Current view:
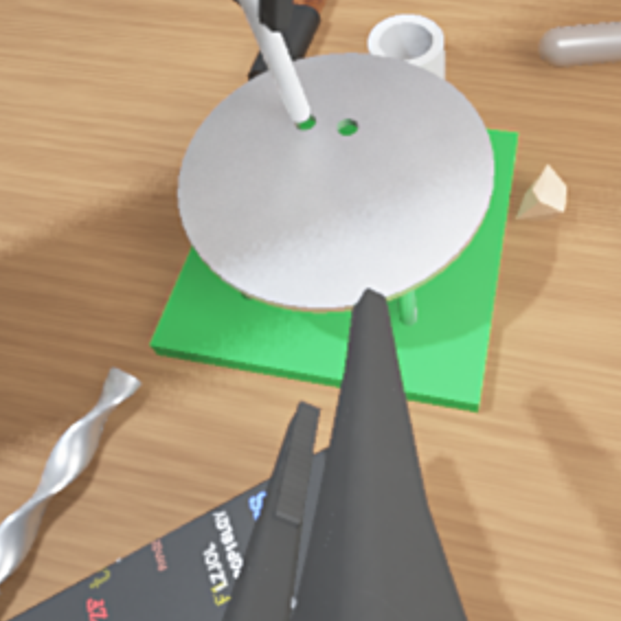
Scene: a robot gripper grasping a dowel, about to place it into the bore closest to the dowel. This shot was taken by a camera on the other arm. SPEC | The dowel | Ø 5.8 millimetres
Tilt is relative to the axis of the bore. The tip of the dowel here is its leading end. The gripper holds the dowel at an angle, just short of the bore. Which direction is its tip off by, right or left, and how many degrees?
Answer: Right, 4 degrees

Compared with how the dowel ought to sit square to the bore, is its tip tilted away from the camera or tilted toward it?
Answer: Away from the camera
